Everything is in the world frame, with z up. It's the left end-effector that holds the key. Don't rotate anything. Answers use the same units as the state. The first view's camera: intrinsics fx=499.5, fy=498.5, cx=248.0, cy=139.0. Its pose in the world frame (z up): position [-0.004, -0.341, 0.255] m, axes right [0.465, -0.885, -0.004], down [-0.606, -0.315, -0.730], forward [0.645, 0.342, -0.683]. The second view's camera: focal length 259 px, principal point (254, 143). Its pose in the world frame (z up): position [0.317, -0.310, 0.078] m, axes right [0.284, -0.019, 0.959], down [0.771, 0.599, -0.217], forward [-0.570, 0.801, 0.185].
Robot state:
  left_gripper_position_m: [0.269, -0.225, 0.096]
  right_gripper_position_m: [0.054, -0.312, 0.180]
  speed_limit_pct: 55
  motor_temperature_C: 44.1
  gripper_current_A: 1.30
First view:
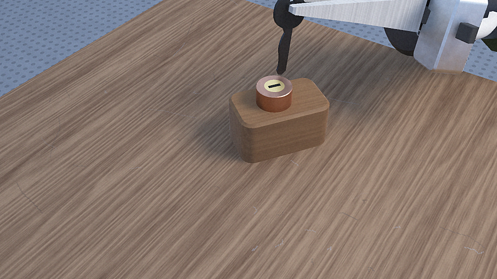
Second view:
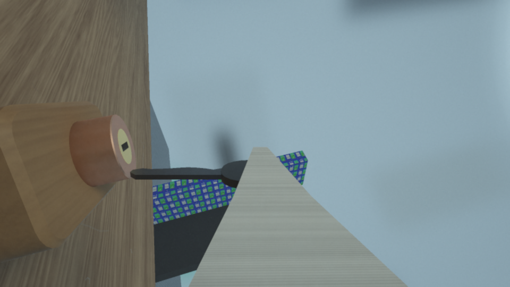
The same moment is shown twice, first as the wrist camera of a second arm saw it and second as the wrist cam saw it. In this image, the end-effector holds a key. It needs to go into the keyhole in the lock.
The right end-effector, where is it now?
[0.054, -0.312, 0.180]
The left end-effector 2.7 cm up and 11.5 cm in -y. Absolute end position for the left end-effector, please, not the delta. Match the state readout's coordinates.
[0.269, -0.340, 0.123]
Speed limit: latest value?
55%
